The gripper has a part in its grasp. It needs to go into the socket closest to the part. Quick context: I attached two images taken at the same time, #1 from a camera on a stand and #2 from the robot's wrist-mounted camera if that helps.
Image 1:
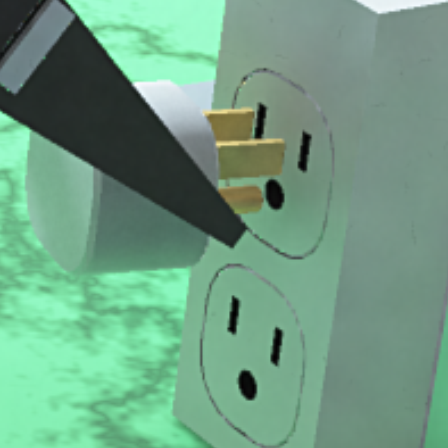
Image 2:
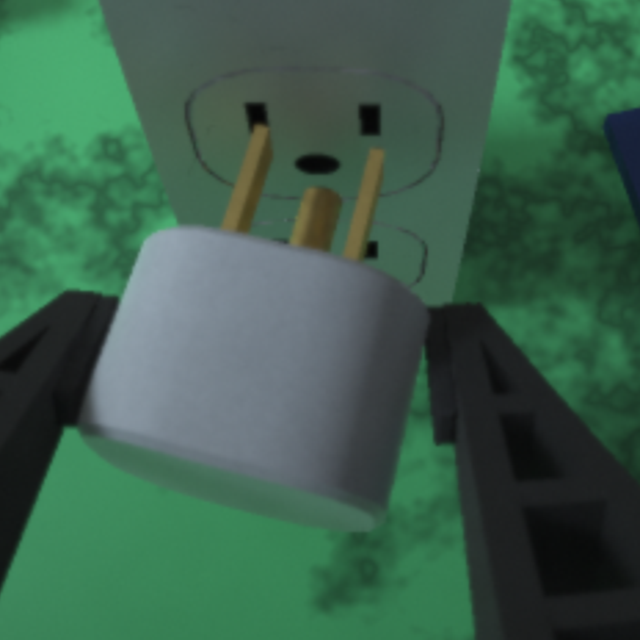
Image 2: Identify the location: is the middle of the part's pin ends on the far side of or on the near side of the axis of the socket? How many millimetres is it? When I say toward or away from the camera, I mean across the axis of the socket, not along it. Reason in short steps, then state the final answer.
Image 2: leading end at x=322, y=171, socket at x=315, y=141
Image 1: leading end at x=263, y=168, socket at x=278, y=164
Let g be the gap along the axis, d the offset away from image 2's camera, and s the offset to the right in image 2
s ≈ 1.0 mm
In image 2 it looks 3.4 mm out along the axis: 0.87 g + 0.49 d = 3.4
In image 1 it looks 0.2 mm across the axis (down is positive): 0.83 d + 0.56 s = 0.2
Solving: g = 4.2 mm, d = -0.4 mm
Answer: 0.4 mm to the near side

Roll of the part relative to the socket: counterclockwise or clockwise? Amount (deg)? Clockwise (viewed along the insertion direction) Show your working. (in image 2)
Across its leading end, its midline runs from x=263, y=158 to x=383, y=183
Matched to the socket, that would run from x=263, y=158 to x=383, y=183
So it's rolled about 0°
Answer: 0°

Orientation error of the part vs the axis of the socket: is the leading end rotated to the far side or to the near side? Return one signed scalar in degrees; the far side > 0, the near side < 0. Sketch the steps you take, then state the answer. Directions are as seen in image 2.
If it were straight, the part would be seen about 63° from end-on
It's seen about 63° from end-on
Its tail end leans 63 - 63 = 0°
Answer: 0

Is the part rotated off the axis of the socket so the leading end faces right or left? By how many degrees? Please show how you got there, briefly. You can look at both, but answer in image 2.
Leading end at x=322, y=171
30 mm back along its center line: x=251, y=416
If it were straight, that would be at x=316, y=425
The difference has a component of 64.6 px left
At about 10.09 px/mm, that's 64.6 / 10.09 = 6.4 mm
Its tail end leans asin(6.4 / 30) = 12° that way, so its leading end points right
Answer: 12° right
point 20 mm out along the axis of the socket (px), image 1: x=186, y=182
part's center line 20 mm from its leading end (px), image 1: x=158, y=175
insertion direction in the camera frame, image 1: [0.81, -0.15, 0.56]
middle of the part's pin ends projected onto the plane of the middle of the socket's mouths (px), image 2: x=323, y=139
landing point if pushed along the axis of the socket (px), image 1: x=282, y=164

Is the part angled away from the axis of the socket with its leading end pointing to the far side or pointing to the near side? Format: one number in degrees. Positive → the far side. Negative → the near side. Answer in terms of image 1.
-10

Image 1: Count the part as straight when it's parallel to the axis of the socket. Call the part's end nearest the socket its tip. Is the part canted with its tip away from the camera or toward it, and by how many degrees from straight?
Tip toward the camera, 10°
